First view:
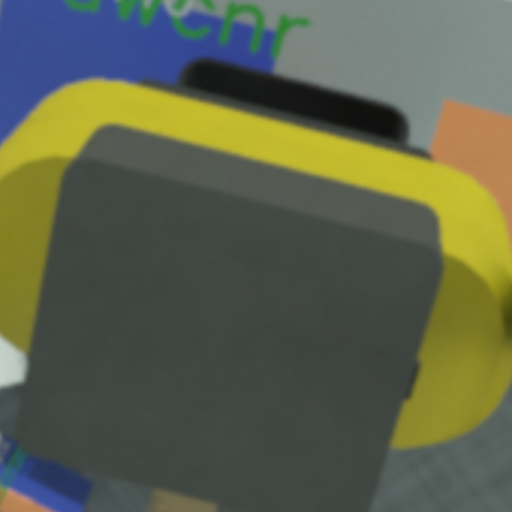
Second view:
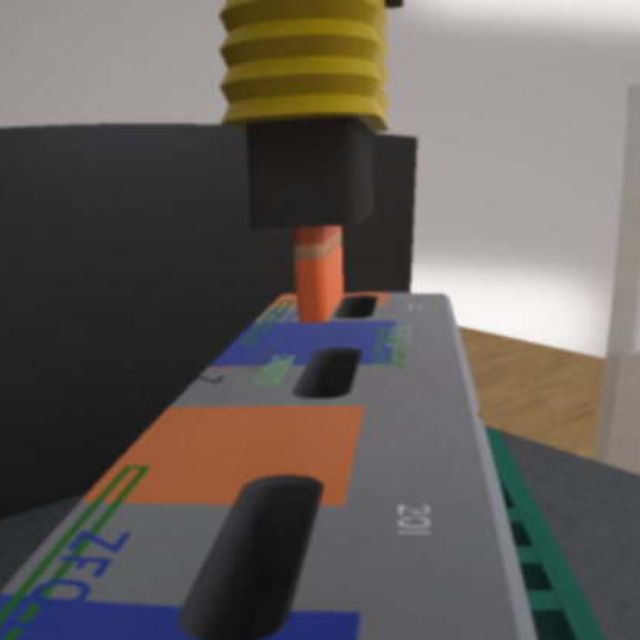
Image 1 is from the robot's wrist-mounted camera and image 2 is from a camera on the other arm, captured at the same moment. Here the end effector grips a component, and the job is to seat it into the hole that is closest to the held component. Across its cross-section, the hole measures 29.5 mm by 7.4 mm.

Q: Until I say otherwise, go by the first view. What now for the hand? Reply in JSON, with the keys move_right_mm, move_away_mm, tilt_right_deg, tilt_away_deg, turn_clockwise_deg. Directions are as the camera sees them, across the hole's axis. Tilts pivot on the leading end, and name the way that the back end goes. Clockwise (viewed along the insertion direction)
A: {"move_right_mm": 0.3, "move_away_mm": -1.0, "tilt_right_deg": 0, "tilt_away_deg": 0, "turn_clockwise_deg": 0}
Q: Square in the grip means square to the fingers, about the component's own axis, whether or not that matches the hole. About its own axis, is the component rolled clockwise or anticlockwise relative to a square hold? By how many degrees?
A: 15 degrees clockwise
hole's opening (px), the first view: [291, 112]
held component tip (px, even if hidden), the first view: [280, 141]
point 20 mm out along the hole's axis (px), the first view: [279, 156]
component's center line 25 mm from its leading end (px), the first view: [261, 207]
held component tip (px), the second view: [322, 307]
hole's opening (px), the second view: [330, 370]
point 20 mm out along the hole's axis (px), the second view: [326, 250]
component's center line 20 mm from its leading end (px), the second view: [318, 185]
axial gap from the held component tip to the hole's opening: 10.6 mm
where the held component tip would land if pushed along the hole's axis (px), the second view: [324, 369]
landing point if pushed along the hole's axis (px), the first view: [287, 119]
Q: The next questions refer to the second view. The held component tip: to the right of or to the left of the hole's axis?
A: left
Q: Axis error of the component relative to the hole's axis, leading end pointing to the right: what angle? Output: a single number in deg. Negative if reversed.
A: 0
